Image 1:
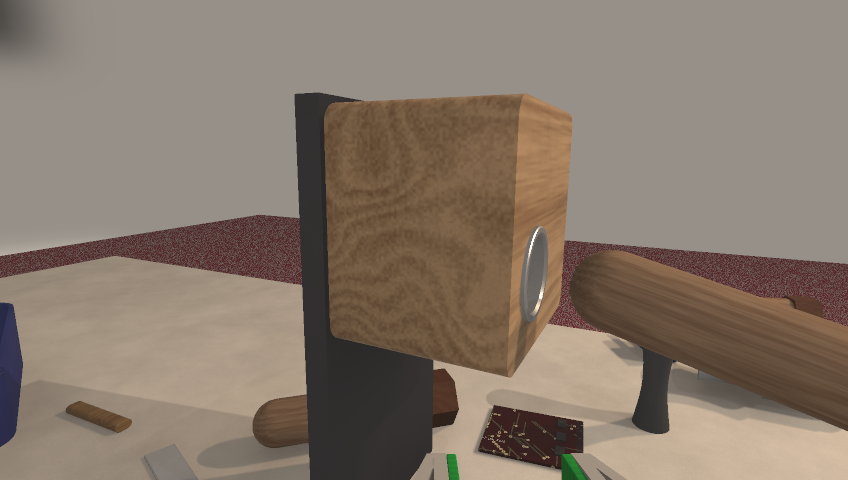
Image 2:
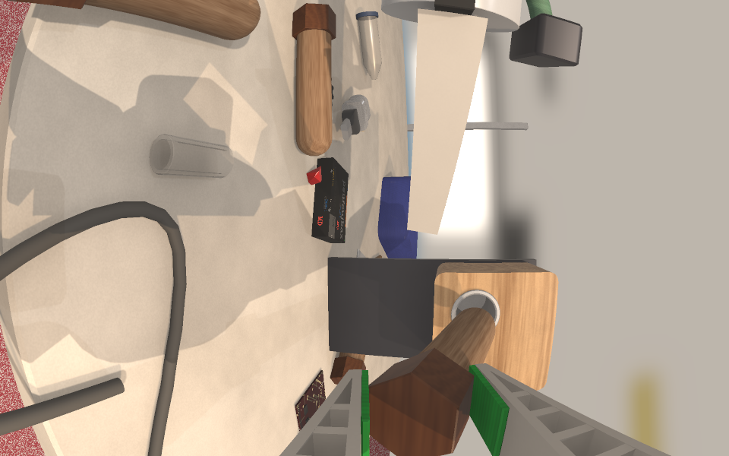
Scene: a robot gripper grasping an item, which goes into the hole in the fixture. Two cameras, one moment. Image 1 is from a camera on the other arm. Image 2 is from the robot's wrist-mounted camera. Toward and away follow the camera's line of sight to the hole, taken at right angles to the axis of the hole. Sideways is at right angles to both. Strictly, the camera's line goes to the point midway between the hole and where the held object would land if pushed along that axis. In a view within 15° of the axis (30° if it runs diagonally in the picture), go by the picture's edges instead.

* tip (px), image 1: (572, 275)
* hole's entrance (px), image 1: (537, 274)
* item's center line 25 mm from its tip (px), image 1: (651, 305)
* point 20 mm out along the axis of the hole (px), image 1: (601, 282)
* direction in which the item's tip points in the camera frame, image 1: [-0.86, -0.34, 0.39]
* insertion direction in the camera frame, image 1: [-0.89, -0.09, 0.44]
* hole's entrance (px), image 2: (475, 314)
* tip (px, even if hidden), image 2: (477, 323)
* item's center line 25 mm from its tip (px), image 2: (469, 335)
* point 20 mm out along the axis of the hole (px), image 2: (478, 323)
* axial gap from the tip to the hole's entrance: 1.08 cm
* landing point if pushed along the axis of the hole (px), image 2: (475, 319)
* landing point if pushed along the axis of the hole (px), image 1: (540, 271)
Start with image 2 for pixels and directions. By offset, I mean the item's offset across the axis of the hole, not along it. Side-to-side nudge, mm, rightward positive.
0.9 mm
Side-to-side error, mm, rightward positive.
-0.9 mm
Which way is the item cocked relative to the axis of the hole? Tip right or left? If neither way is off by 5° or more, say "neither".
right
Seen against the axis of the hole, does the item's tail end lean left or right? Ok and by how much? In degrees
13.5° left
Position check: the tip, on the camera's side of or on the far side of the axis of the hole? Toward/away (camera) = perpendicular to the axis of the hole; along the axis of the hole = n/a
far side
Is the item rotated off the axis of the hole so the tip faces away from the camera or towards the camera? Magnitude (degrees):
5.6° away
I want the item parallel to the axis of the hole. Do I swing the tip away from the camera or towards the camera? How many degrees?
5.6° towards
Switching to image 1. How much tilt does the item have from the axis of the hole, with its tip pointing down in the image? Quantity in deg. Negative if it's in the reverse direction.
-14.2
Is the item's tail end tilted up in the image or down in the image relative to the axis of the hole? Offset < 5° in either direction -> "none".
down
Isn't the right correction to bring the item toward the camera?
Yes
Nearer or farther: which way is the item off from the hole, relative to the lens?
Farther
